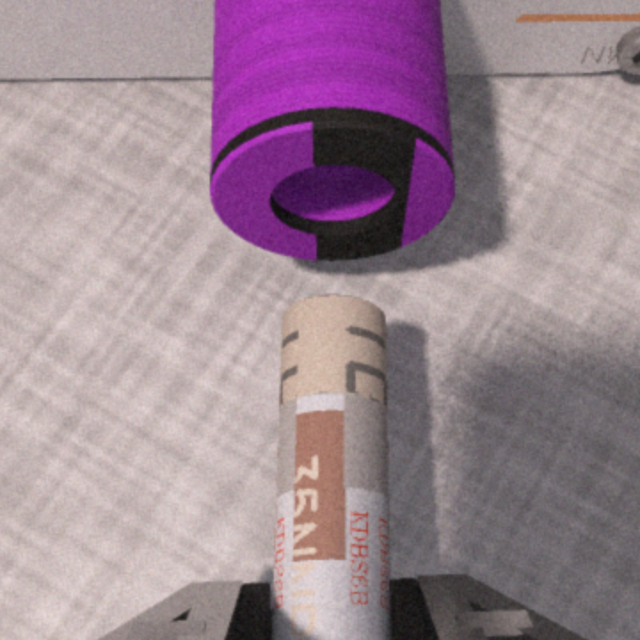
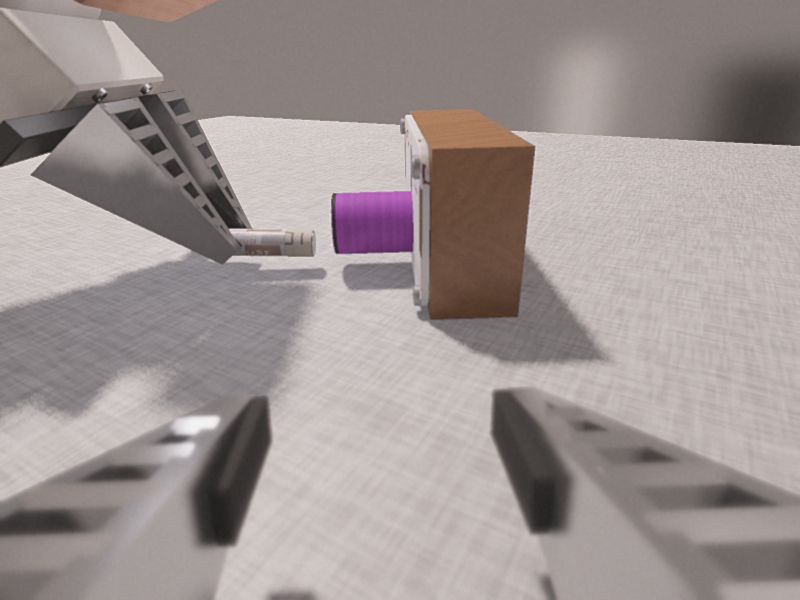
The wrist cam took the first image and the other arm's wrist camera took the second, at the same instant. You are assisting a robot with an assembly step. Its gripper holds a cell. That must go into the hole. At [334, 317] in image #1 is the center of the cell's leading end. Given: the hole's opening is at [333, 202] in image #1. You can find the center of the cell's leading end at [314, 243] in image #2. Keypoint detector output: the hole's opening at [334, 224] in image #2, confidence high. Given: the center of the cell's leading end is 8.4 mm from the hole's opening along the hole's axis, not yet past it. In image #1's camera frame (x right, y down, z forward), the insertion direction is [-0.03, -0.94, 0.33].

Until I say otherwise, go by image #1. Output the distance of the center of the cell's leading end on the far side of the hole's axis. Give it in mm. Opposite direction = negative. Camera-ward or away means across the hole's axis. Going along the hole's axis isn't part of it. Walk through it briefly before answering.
Image #1: leading end at [334, 317], hole at [333, 202]
Image #2: leading end at [314, 243], hole at [334, 224]
Let g be the gap along the axis, d the offset away from image #1's camera, and s the offset to the right in image #1
s ≈ -0.2 mm
In image #1 it looks 11.2 mm out along the axis: 0.84 g + 0.54 d = 11.2
In image #2 it looks 7.3 mm across the axis (down is positive): 0.96 d + 0.29 s = 7.3
Solving: g = 8.4 mm, d = 7.7 mm
Answer: 7.7
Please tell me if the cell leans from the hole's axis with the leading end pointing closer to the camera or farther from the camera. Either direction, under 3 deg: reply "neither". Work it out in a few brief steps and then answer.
If it were straight, the cell would be seen about 65° from end-on
It's seen about 63° from end-on
Its rear end leans 65 - 63 = 2° closer to the camera, so its leading end points farther from the camera
Answer: neither
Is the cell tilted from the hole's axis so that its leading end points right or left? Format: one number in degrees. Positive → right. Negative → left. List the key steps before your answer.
Leading end at [334, 317]
30 mm back along its center line: [331, 619]
If it were straight, that would be at [342, 621]
The difference has a component of 10.9 px left
At about 11.23 px/mm, that's 10.9 / 11.23 = 1.0 mm
Its rear end leans asin(1.0 / 30) = 2° that way, so its leading end points right
Answer: 2
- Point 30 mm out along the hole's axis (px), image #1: [342, 509]
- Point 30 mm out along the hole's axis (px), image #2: [255, 226]
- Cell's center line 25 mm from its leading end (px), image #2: [250, 242]
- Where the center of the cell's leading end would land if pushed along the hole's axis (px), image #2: [335, 242]
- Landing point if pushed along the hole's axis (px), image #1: [332, 243]
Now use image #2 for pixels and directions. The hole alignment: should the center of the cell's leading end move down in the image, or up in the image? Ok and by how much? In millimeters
Up, 7.3 mm
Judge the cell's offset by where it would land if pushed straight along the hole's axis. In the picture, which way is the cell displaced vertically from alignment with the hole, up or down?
Down
